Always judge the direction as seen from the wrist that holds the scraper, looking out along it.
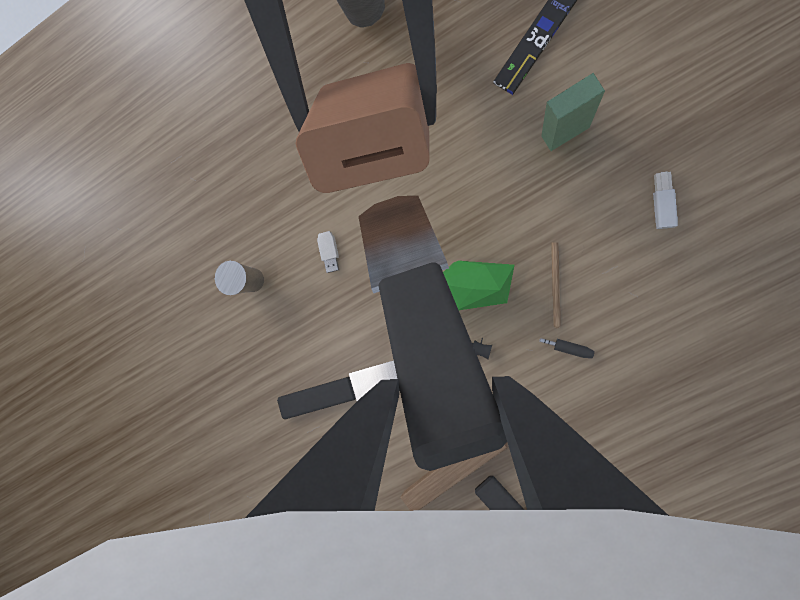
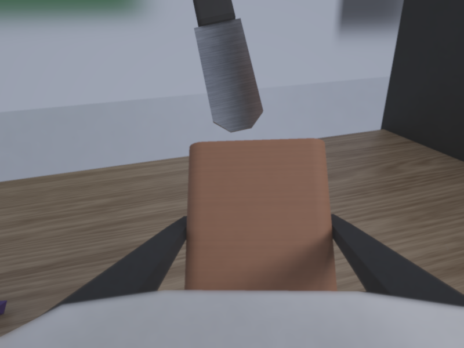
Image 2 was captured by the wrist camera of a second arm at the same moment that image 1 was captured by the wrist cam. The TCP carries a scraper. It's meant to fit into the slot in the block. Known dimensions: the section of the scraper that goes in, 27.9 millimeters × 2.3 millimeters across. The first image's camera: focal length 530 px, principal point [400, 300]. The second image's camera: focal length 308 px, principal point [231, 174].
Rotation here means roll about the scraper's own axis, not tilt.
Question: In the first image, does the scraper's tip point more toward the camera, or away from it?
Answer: Away
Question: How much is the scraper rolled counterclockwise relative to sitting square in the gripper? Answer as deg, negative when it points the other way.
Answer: 12
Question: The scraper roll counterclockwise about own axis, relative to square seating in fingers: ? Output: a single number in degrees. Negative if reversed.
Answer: 12
